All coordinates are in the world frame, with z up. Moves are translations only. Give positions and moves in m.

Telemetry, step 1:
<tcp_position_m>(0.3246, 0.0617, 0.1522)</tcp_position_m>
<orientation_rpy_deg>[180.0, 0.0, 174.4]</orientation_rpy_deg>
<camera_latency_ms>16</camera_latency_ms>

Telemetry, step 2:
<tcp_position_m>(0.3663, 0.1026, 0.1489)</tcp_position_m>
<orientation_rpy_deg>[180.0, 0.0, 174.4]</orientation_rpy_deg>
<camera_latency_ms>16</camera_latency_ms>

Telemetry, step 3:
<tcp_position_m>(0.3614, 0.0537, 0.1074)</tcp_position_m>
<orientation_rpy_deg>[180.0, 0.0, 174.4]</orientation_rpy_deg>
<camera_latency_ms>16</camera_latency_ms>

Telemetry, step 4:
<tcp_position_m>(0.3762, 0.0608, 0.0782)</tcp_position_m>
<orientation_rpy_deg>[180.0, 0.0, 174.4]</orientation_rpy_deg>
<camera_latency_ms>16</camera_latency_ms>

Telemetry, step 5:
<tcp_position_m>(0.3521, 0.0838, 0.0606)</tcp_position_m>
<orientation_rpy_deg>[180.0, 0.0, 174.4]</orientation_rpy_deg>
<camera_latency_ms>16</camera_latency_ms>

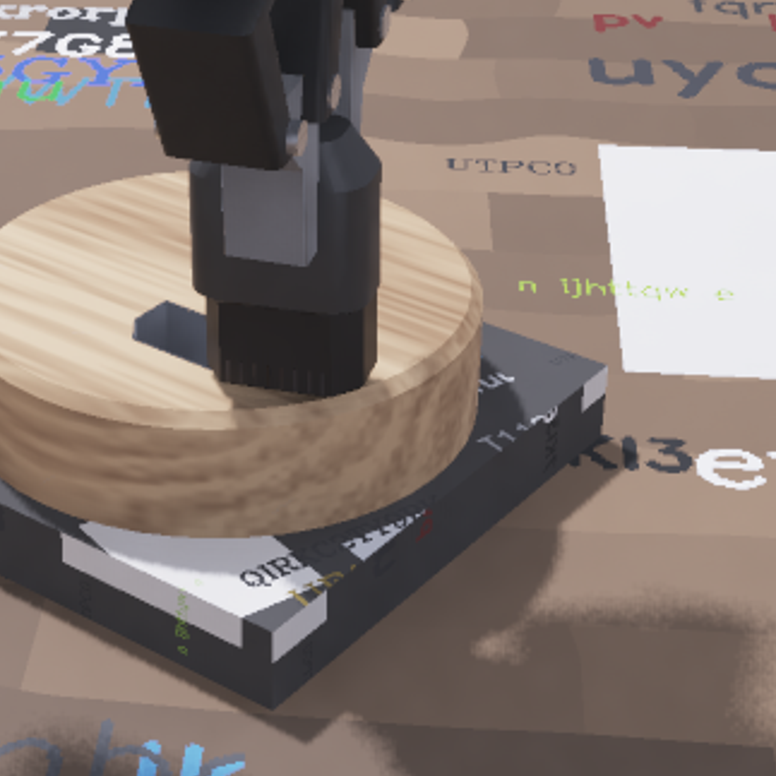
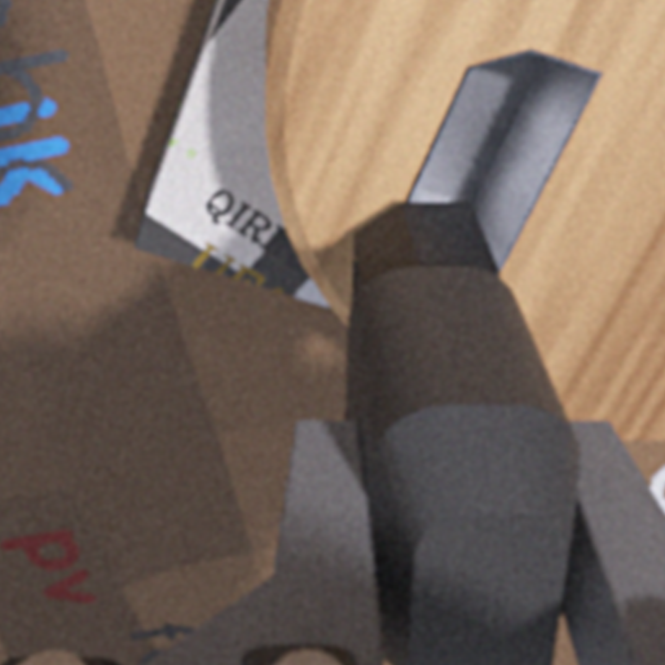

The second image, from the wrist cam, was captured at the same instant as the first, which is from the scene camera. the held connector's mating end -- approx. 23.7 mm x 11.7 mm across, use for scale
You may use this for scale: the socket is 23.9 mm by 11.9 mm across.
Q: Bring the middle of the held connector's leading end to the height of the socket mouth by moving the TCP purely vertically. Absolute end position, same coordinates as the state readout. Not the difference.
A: (0.3521, 0.0838, 0.0589)
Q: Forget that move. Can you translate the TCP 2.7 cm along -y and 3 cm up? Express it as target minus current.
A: (0.0000, -0.0270, 0.0300)
